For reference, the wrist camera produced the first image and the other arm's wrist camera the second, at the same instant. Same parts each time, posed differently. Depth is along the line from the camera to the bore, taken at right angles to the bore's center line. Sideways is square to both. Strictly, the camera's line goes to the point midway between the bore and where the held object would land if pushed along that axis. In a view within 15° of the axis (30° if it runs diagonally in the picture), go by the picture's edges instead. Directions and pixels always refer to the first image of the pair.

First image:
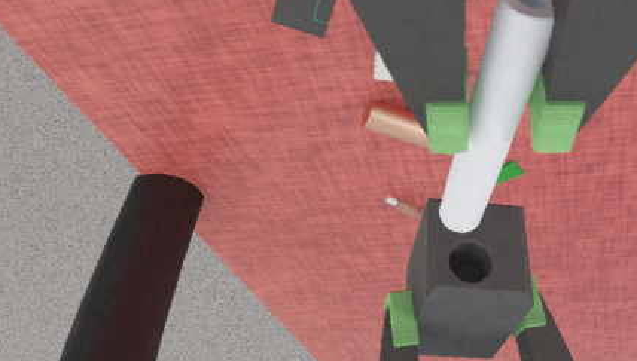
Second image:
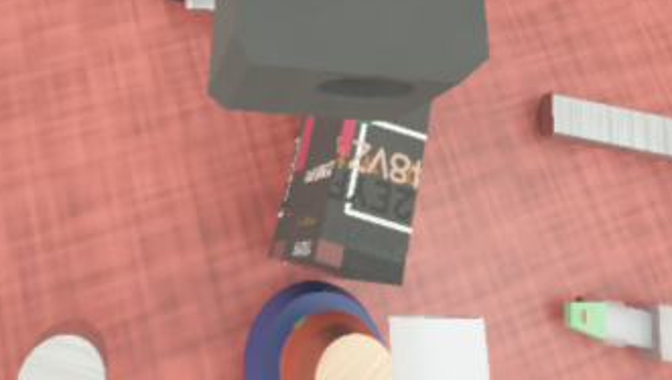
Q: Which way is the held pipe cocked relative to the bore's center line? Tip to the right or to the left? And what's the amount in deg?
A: Right, 2°

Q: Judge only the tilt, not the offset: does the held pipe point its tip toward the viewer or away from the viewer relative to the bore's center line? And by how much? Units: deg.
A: Away, 1°
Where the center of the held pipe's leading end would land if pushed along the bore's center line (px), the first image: [442, 257]
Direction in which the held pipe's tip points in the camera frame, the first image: [-0.15, 0.64, 0.75]

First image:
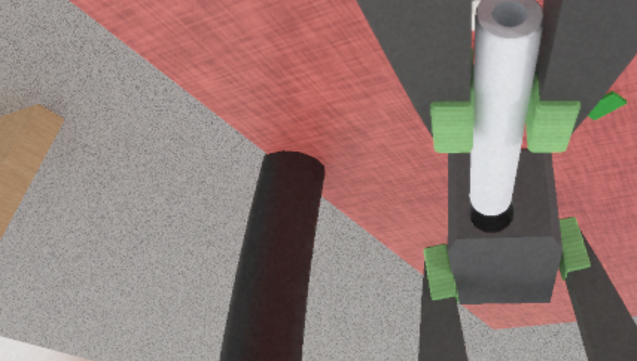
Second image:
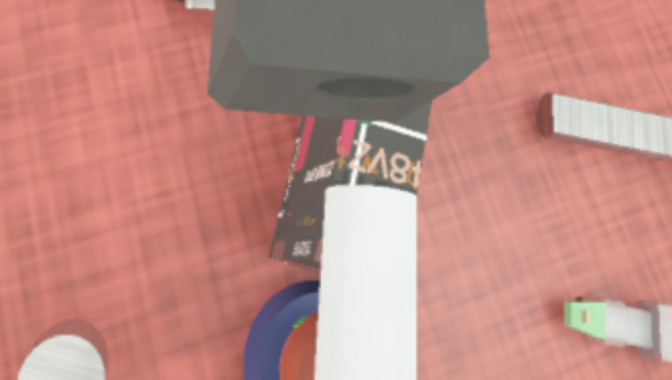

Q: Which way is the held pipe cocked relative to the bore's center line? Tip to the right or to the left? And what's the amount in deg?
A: Left, 3°

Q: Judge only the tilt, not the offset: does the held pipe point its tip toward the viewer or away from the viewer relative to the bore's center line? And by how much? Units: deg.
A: Away, 2°
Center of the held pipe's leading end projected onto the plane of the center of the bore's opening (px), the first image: [491, 216]
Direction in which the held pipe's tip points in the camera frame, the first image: [0.02, 0.54, 0.84]
